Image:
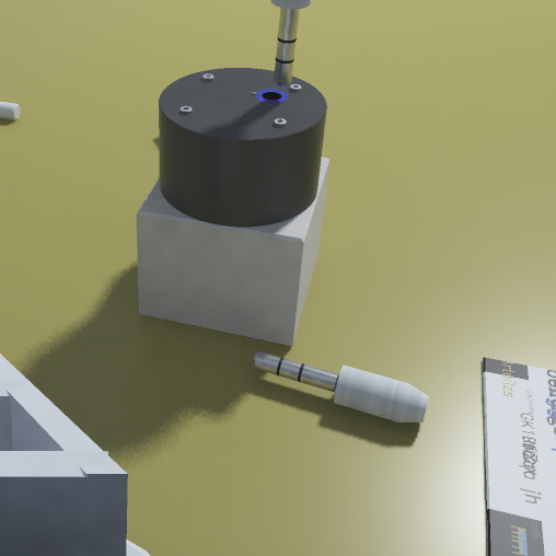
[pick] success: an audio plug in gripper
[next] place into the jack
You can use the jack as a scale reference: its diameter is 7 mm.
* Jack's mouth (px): [271, 96]
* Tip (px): [282, 82]
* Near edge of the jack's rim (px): [271, 100]
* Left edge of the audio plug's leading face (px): [275, 82]
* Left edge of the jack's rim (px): [261, 95]
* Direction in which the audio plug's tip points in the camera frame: [0.01, 0.80, 0.60]
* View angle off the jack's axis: 65°
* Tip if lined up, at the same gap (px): [272, 82]
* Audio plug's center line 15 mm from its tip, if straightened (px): [285, 42]
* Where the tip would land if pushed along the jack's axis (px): [281, 96]
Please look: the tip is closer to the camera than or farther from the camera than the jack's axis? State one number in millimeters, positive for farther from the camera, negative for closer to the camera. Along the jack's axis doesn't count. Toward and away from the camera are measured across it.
0
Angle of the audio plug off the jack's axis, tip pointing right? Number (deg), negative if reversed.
-1
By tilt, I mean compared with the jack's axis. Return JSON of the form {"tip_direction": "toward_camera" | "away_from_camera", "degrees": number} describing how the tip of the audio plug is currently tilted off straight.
{"tip_direction": "away_from_camera", "degrees": 3}
